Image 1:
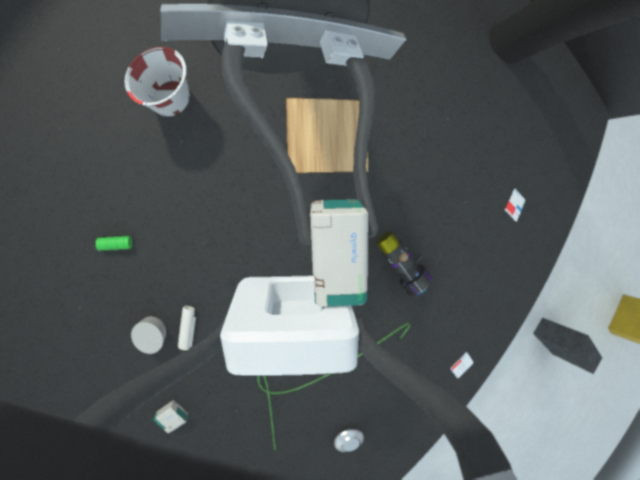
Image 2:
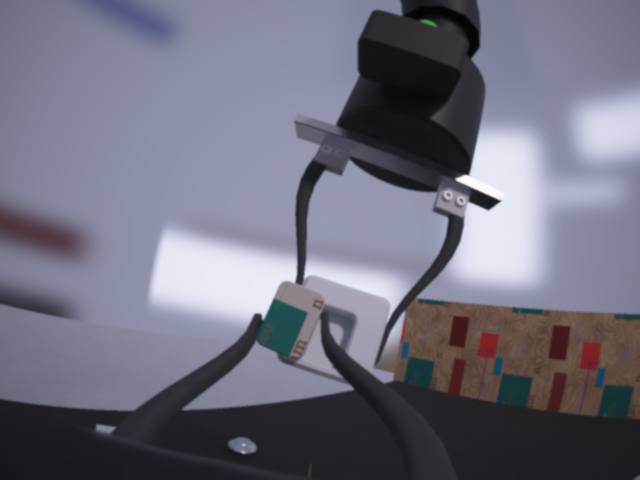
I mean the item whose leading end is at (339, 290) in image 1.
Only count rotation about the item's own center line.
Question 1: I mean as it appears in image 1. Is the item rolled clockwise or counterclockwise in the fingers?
clockwise
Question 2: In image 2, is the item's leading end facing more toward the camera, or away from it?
away
